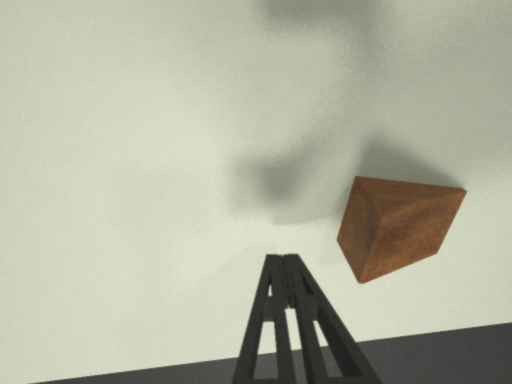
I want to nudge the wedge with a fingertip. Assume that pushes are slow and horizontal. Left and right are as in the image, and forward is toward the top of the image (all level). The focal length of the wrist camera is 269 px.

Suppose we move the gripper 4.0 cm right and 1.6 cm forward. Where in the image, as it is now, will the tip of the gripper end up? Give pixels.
[391, 222]

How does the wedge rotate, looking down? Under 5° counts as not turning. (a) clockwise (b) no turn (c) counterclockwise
a

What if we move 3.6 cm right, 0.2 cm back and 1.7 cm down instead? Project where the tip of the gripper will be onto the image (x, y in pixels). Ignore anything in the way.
[358, 238]
